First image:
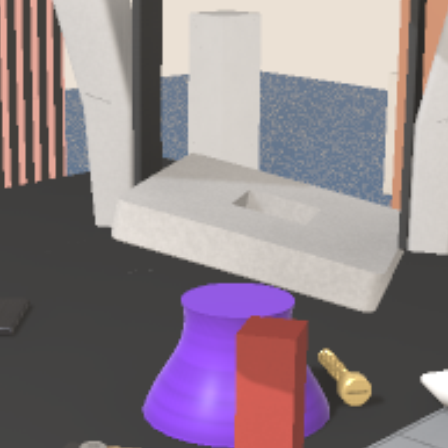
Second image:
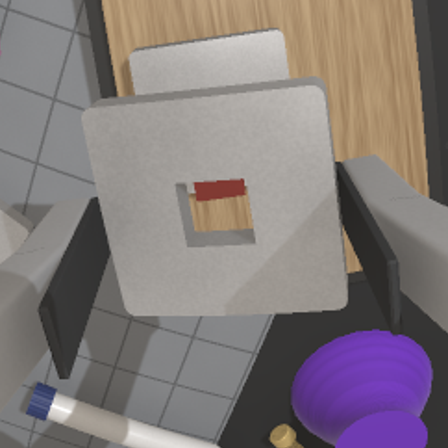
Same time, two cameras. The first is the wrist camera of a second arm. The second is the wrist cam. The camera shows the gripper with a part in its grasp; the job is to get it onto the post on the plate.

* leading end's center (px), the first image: x=268, y=242
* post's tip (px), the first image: x=272, y=327
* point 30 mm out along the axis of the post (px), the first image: x=276, y=165
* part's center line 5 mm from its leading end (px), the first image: x=274, y=216
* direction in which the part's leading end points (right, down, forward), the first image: [-0.22, 0.88, 0.42]
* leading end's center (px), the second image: x=222, y=199
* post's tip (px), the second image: x=217, y=175
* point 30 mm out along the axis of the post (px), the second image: x=218, y=232
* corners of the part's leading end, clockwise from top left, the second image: x=92, y=99, x=324, y=74, x=349, y=290, x=136, y=299
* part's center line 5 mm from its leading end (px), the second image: x=217, y=210
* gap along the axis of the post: 16.1 mm
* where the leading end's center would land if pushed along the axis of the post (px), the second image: x=221, y=172
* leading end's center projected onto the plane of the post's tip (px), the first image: x=266, y=327
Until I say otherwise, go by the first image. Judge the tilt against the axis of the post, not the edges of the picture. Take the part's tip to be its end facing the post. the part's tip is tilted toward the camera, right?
no
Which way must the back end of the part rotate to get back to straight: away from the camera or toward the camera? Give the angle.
Away from the camera, 2°
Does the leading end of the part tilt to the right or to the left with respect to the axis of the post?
left
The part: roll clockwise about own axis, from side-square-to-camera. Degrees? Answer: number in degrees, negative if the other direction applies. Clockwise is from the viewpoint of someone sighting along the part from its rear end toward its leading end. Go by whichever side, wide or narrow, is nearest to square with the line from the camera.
9
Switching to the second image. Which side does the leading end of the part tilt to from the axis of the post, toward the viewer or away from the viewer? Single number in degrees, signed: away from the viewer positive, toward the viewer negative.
-3
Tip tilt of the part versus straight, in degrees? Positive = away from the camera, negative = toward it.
-3°
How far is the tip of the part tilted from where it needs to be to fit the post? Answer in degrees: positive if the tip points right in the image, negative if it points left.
+11°
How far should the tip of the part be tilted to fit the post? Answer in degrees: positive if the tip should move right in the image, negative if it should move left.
-11°
